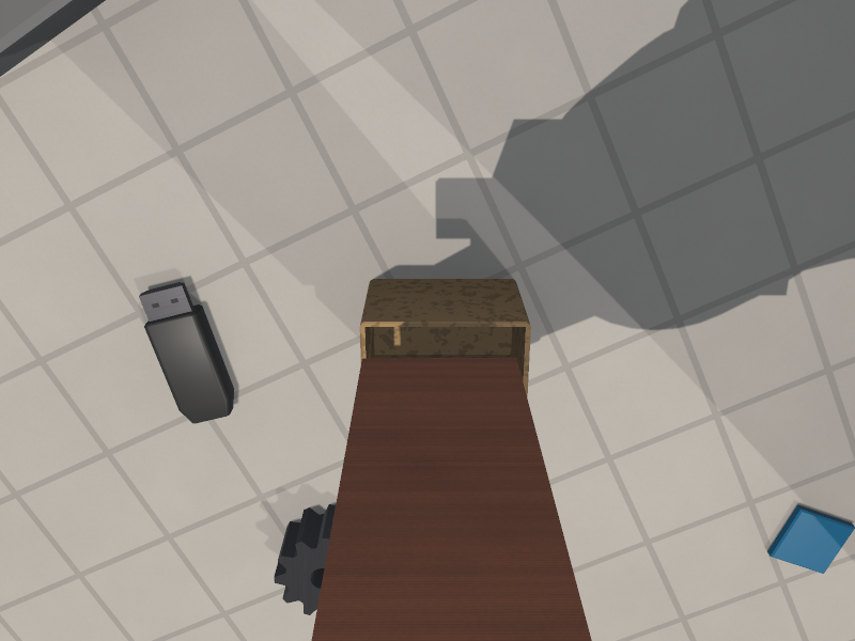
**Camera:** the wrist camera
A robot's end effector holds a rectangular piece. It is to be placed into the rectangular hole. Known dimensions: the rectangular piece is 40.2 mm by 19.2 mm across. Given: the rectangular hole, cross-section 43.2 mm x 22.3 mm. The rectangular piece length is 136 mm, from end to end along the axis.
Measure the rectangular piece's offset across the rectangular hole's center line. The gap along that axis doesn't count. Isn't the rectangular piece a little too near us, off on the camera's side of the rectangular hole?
No
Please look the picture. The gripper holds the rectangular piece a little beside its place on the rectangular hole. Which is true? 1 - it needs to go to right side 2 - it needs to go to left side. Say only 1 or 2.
1
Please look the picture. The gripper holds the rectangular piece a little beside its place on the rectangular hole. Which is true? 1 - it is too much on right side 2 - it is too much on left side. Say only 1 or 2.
2
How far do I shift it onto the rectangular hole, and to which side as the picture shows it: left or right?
2 mm to the right
